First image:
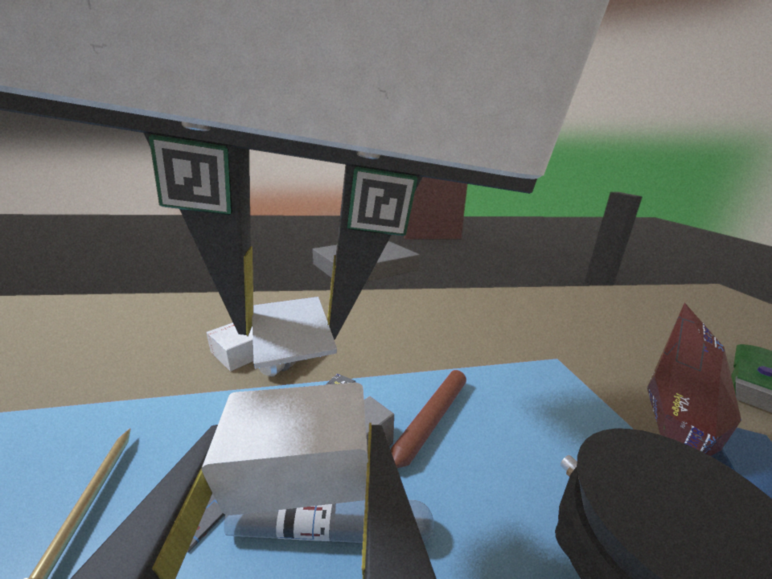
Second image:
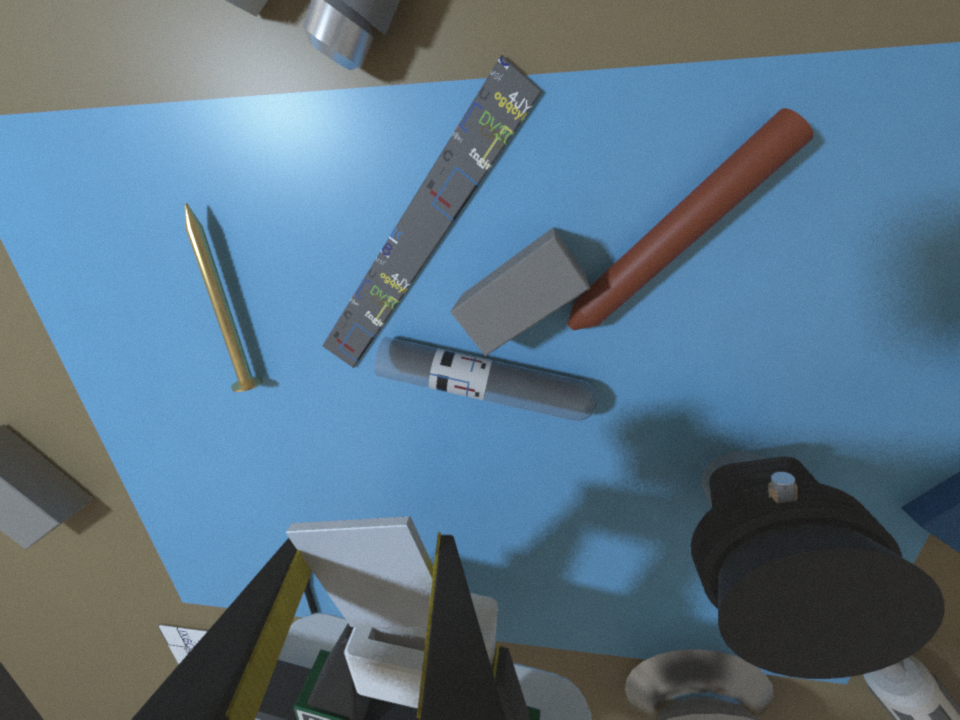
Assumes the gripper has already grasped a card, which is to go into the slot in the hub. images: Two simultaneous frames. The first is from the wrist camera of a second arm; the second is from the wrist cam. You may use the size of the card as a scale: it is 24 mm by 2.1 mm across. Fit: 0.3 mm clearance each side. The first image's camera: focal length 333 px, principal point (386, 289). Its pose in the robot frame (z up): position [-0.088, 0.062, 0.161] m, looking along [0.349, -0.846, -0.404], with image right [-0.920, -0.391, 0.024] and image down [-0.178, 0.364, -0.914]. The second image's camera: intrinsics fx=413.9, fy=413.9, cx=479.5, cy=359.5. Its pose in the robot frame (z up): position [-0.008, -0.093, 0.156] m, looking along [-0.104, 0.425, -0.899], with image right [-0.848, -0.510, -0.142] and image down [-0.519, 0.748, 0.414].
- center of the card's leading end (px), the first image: (297, 358)
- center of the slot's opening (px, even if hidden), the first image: (299, 401)
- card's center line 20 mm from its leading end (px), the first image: (289, 321)
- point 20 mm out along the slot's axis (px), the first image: (306, 351)
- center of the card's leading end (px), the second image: (403, 622)
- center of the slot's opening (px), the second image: (418, 643)
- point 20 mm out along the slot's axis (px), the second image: (412, 596)
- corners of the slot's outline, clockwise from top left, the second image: (372, 626), (470, 647), (468, 660), (367, 638)
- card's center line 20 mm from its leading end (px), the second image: (370, 565)
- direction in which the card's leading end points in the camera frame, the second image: [0.23, 0.85, 0.47]
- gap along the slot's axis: 1.39 cm
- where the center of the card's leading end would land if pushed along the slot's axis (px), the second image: (408, 653)
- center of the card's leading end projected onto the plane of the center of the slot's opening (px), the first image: (291, 395)

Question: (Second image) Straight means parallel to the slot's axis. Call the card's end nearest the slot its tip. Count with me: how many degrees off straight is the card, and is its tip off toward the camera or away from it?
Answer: 6 degrees, toward the camera.

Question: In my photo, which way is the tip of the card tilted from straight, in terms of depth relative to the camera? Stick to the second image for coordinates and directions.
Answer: Toward the camera

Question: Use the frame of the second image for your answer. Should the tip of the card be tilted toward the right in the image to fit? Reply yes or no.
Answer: no

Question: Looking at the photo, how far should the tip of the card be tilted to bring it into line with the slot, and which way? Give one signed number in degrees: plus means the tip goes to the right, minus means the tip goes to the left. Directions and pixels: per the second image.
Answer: -13°

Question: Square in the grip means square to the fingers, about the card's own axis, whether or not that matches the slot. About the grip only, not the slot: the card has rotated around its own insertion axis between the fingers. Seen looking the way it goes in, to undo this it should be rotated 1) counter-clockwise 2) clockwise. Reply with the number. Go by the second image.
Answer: 1

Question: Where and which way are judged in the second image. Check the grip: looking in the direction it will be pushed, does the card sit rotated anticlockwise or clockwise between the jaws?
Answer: It sits rotated clockwise between the jaws.

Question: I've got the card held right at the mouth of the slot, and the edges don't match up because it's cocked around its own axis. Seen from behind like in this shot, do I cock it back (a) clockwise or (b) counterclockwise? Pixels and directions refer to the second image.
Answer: a

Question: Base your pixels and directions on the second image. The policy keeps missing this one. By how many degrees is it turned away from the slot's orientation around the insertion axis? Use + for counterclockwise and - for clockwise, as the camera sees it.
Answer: 4°

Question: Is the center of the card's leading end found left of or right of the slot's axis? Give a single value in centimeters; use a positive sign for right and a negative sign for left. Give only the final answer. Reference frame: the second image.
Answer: -0.27

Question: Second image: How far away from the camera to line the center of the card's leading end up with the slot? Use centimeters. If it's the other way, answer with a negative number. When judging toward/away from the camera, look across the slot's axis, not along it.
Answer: 0.14

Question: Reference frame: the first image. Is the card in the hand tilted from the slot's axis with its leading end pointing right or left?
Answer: right

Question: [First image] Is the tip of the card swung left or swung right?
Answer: It's swung right.
